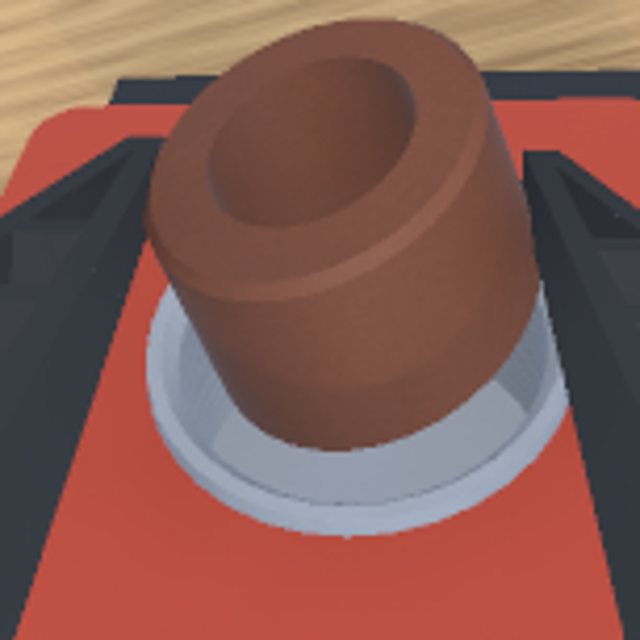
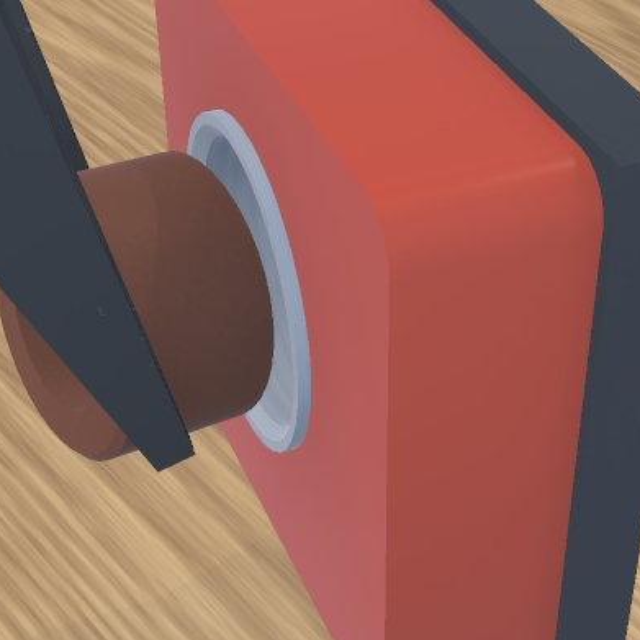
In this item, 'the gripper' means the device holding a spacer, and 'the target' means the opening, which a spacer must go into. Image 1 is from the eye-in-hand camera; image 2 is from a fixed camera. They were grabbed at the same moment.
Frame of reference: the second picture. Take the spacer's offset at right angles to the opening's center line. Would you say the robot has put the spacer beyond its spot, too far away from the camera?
Yes
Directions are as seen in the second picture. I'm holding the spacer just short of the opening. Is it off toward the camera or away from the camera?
It's off away from the camera.
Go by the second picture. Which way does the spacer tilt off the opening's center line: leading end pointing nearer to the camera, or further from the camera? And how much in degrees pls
16 degrees further
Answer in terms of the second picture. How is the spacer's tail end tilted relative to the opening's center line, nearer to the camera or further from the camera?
Nearer
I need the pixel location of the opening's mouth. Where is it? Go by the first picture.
(362, 324)
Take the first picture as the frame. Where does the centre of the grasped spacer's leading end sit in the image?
(376, 285)
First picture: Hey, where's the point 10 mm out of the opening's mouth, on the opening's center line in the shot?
(357, 246)
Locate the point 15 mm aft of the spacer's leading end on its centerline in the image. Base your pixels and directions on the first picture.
(331, 182)
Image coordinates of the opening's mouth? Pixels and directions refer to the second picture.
(238, 285)
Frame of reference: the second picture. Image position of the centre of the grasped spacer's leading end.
(197, 286)
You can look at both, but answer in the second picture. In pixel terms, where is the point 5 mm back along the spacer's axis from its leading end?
(165, 295)
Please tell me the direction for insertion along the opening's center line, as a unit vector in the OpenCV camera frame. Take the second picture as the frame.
[0.93, -0.25, 0.26]
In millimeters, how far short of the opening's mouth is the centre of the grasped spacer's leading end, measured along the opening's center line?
5.1 mm
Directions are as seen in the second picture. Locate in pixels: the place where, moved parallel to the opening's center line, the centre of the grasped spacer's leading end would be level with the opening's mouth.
(234, 278)
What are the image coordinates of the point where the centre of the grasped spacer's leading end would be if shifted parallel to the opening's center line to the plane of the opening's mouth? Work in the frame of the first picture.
(378, 325)
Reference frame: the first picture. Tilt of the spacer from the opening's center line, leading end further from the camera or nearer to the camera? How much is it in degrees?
5 degrees further
